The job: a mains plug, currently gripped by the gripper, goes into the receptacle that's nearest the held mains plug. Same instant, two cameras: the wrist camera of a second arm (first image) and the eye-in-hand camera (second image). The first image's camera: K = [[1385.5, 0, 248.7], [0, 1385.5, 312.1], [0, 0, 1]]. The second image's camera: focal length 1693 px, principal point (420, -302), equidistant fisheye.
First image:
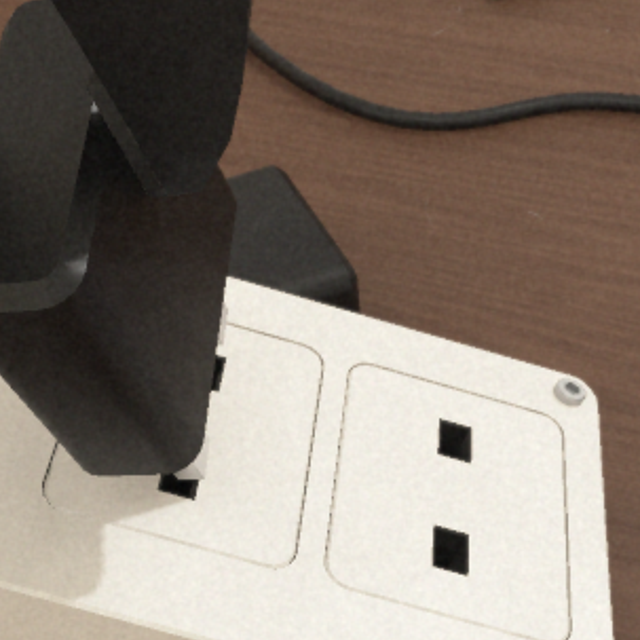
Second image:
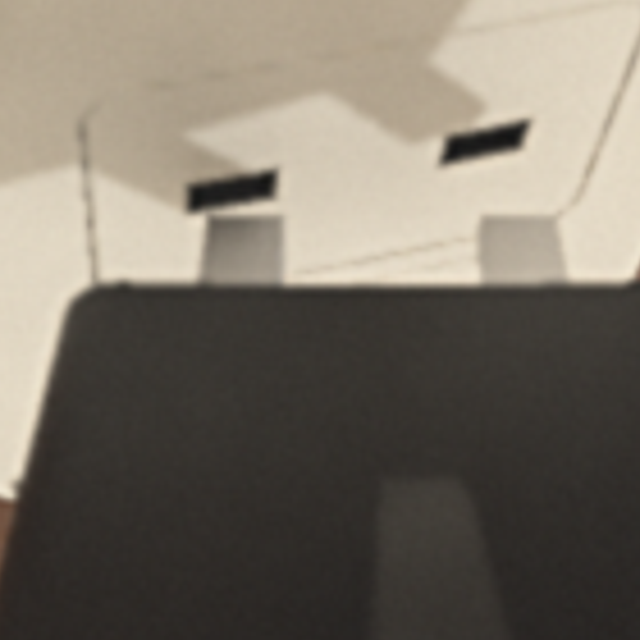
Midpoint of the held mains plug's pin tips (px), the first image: (205, 393)
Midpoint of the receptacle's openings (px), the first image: (193, 420)
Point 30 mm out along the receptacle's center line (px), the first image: (242, 276)
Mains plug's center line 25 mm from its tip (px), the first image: (146, 302)
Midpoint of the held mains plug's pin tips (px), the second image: (381, 232)
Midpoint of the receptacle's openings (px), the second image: (360, 168)
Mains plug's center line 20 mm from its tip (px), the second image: (384, 383)
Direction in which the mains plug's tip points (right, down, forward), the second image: [-0.03, -0.27, 0.96]
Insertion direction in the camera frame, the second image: [-0.29, -0.69, 0.67]
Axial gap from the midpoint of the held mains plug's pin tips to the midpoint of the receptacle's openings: 6.2 mm
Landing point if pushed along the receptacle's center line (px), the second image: (361, 169)
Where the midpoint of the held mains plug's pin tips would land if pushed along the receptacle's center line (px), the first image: (196, 420)
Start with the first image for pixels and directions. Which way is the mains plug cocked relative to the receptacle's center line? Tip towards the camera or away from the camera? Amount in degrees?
21 degrees away
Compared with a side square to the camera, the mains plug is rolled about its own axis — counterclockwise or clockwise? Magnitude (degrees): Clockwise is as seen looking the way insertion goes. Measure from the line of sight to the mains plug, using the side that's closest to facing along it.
36 degrees clockwise
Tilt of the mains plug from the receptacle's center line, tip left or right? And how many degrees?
27 degrees right
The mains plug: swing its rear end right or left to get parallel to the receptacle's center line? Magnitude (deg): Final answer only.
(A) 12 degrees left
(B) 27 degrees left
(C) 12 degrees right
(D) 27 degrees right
D
